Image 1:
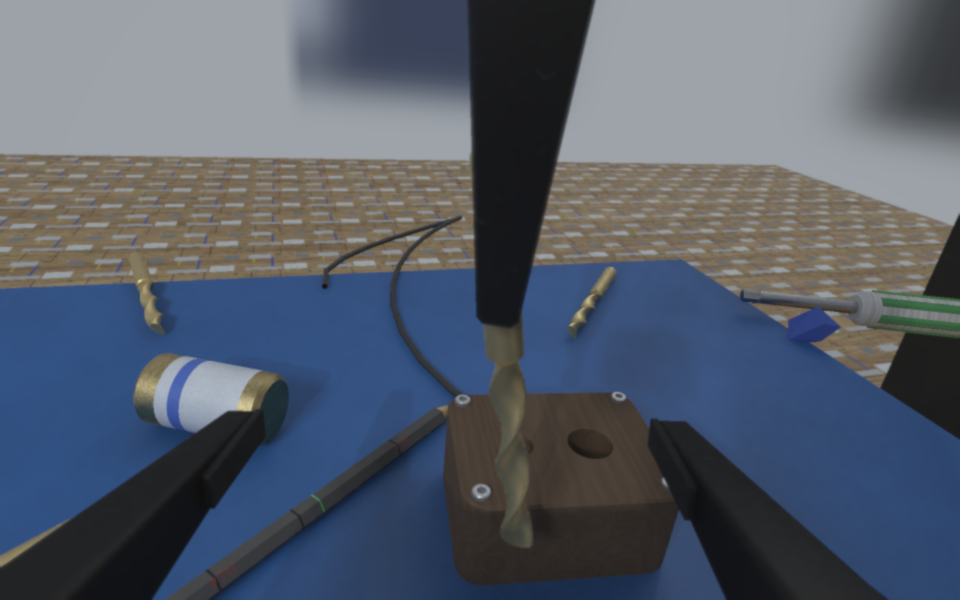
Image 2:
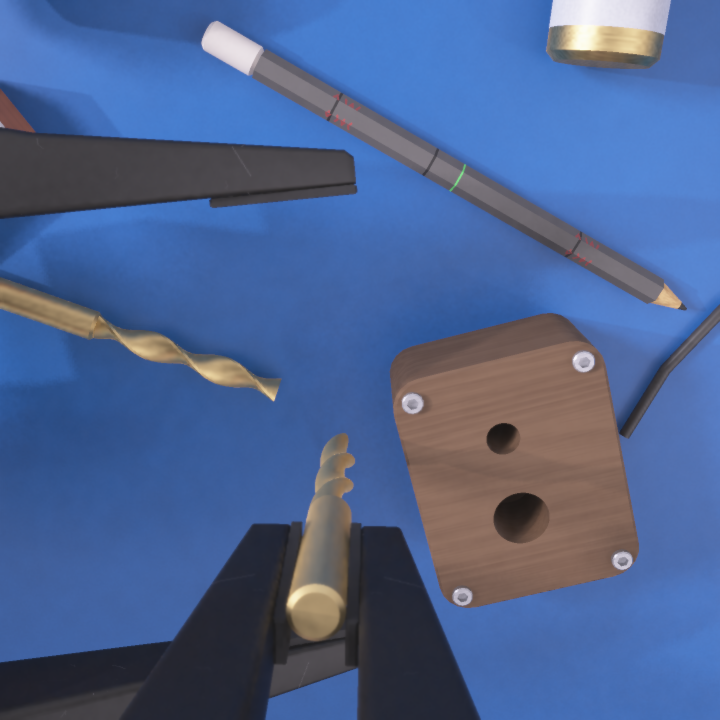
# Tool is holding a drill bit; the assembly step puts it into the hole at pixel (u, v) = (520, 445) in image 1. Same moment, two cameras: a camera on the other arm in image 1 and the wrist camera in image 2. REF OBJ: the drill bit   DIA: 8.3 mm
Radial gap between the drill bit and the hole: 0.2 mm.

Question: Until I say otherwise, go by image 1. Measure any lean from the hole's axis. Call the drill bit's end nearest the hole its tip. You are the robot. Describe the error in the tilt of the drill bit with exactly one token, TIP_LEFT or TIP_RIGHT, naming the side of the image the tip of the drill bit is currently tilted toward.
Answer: TIP_RIGHT
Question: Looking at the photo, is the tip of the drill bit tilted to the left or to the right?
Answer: To the right.
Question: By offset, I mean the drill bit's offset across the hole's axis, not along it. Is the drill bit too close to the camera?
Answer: Yes.
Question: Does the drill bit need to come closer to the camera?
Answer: No.
